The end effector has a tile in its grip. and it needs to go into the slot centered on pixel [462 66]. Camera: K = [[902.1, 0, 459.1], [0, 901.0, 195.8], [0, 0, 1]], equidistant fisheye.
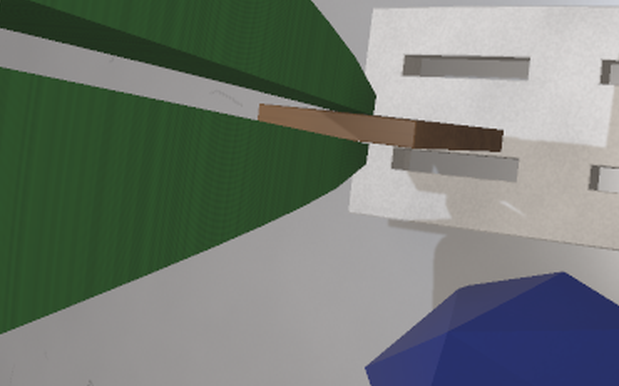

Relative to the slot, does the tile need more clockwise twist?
No.
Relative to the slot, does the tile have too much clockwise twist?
Yes.
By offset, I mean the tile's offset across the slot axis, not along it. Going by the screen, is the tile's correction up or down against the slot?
The correction is up on the screen.
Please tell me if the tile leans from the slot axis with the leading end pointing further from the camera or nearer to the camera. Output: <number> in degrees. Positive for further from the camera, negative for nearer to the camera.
9
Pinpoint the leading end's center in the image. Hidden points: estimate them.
[432, 132]
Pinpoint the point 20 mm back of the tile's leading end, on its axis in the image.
[387, 128]
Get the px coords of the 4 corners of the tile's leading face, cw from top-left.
[367, 114], [504, 129], [501, 152], [365, 134]
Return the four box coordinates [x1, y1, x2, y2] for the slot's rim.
[401, 54, 529, 80]
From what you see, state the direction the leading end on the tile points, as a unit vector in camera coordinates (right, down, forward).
[0.40, -0.03, 0.92]
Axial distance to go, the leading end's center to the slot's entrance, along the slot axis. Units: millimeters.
7.7 mm
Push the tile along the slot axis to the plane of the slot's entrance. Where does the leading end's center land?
[451, 136]
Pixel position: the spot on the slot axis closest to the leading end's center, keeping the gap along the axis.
[444, 60]
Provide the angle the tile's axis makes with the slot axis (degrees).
9
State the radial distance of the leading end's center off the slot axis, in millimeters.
15.6
